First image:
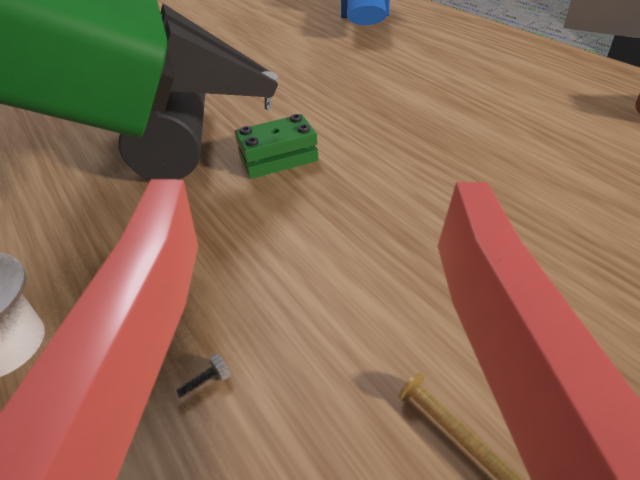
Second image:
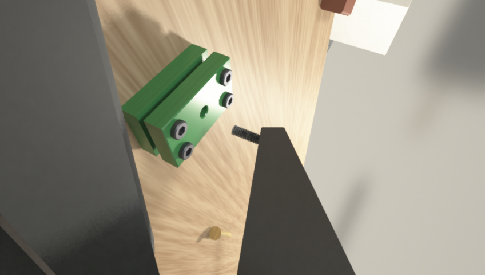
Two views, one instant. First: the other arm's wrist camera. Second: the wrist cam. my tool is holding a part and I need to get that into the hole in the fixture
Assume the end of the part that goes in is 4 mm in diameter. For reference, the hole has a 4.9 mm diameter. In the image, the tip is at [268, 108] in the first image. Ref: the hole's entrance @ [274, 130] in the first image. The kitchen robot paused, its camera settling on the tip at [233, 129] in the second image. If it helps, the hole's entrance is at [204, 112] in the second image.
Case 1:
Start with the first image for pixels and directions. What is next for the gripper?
Swing the part's back end 8° to the left and 4° further from the camera, pivoting on its tip. Shift the part 1.8 mm to the right. Then push it straight in.
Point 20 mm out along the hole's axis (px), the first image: [269, 97]
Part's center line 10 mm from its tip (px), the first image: [268, 91]
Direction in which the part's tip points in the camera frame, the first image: [-0.09, 0.69, 0.72]
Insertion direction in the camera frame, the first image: [0.06, 0.73, 0.68]
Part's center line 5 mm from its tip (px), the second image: [245, 134]
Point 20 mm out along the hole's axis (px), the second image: [250, 132]
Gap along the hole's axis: 14.1 mm
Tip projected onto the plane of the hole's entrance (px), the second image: [201, 115]
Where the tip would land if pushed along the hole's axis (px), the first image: [271, 131]

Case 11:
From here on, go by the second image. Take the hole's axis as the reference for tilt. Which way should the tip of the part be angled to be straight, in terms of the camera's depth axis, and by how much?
Away from the camera, 9°
